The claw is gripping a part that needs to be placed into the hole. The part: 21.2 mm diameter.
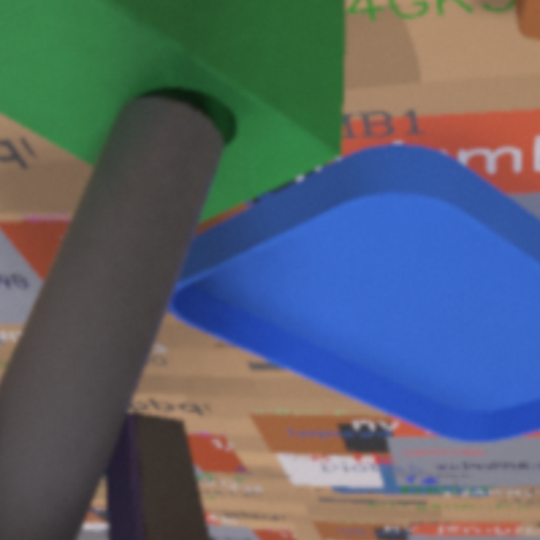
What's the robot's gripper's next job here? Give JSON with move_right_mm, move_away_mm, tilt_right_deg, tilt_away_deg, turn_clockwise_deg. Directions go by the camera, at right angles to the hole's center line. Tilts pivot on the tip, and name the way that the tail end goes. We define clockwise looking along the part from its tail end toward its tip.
{"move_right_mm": 1.6, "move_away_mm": 1.8, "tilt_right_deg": 10, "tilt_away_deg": -2, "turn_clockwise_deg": 0}
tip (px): (172, 126)
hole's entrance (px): (182, 122)
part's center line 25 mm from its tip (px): (128, 237)
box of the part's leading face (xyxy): [129, 96, 216, 154]
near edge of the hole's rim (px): (187, 88)
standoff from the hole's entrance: 2.6 mm
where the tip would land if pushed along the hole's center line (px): (174, 115)
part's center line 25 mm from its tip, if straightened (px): (152, 241)
